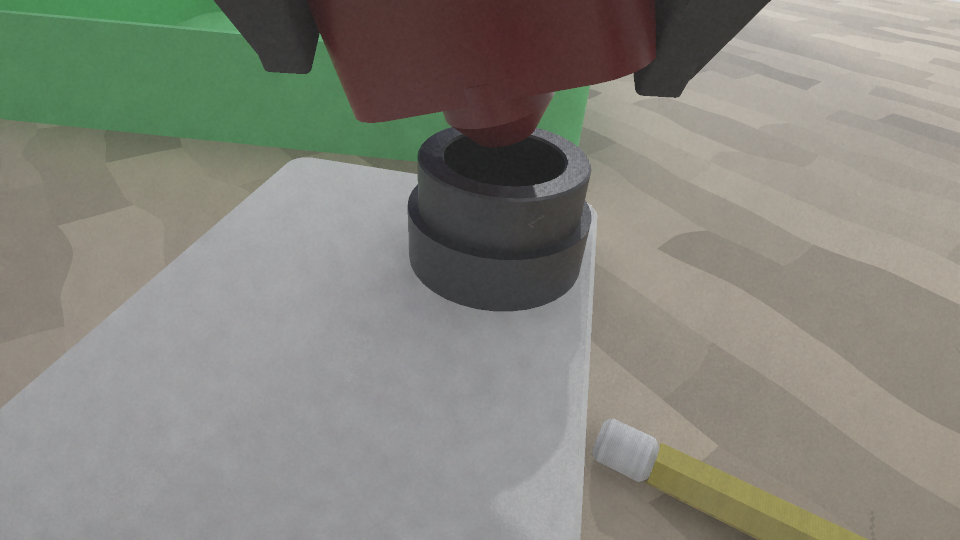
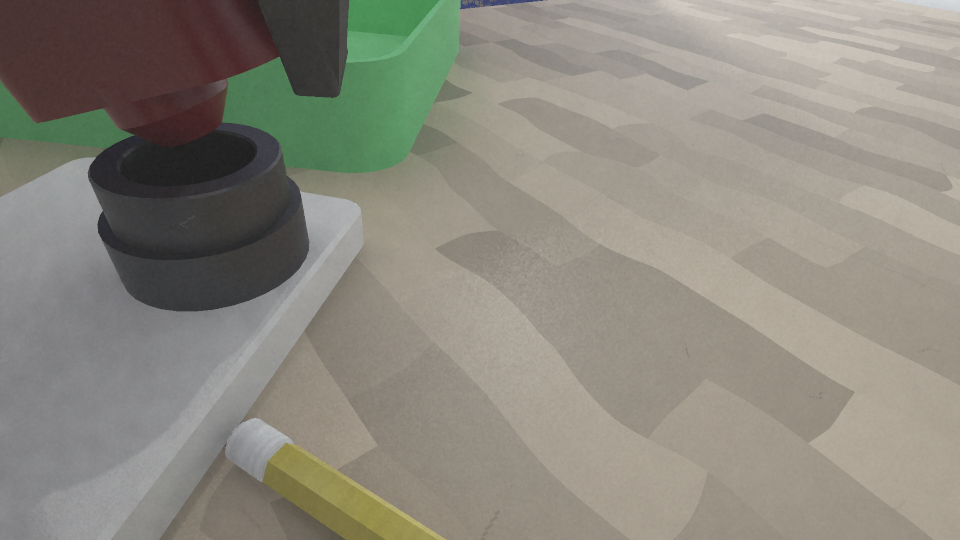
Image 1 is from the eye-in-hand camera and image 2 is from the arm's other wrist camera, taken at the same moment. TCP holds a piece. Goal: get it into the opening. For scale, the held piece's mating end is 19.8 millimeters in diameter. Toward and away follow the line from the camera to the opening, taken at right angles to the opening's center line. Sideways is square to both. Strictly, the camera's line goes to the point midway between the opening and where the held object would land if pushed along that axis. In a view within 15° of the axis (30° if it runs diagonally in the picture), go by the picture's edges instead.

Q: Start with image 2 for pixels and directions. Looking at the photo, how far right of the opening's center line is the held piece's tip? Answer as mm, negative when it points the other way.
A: 1.5

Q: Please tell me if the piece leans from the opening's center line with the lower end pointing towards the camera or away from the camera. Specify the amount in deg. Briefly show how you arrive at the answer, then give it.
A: If it were straight, the piece would be seen about 68° from end-on
It's seen about 78° from end-on
Its back end leans 78 - 68 = 10° away from the camera, so its lower end points towards the camera
Answer: towards, 10°

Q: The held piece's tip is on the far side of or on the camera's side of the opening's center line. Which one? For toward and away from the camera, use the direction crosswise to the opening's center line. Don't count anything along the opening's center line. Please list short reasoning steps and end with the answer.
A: Image 2: lower end at (192, 132), opening at (190, 155)
Image 1: lower end at (505, 132), opening at (504, 155)
Let g be the gap along the axis, d the offset away from image 2's camera, and s the offset to the right in image 2
s ≈ 1.5 mm
In image 2 it looks 3.8 mm out along the axis: 0.91 g + 0.4 d = 3.8
In image 1 it looks -0.2 mm across the axis (right is positive): -0.57 d + 0.82 s = -0.2
Solving: g = 3.1 mm, d = 2.5 mm
Answer: far side

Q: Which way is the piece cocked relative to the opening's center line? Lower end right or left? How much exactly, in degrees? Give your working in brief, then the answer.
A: Lower end at (192, 132)
20 mm back along its center line: (120, 17)
If it were straight, that would be at (157, 13)
The difference has a component of 38.2 px left
At about 7.2 px/mm, that's 38.2 / 7.2 = 5.3 mm
Its back end leans asin(5.3 / 20) = 15° that way, so its lower end points right
Answer: right, 15°

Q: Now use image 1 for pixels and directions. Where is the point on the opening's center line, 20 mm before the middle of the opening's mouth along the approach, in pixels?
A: (516, 39)

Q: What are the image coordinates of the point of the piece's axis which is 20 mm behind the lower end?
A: (478, 17)

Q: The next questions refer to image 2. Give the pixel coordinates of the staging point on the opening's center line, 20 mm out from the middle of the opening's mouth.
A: (153, 39)

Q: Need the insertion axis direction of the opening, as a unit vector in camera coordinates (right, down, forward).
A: [-0.06, 0.79, 0.61]

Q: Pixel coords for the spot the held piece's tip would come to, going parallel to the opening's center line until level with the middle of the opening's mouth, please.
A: (197, 148)

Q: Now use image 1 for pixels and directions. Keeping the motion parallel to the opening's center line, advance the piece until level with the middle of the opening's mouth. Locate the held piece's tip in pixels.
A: (504, 148)
